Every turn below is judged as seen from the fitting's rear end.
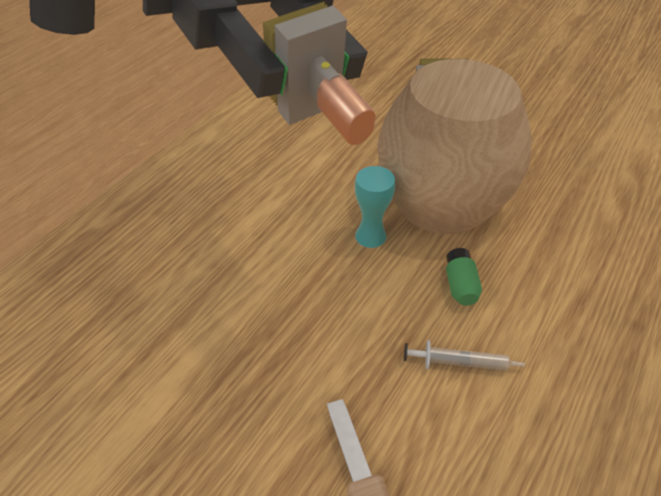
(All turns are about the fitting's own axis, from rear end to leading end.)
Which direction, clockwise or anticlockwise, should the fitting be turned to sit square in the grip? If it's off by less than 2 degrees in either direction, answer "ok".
Anticlockwise
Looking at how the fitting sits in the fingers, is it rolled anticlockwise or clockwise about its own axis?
Clockwise
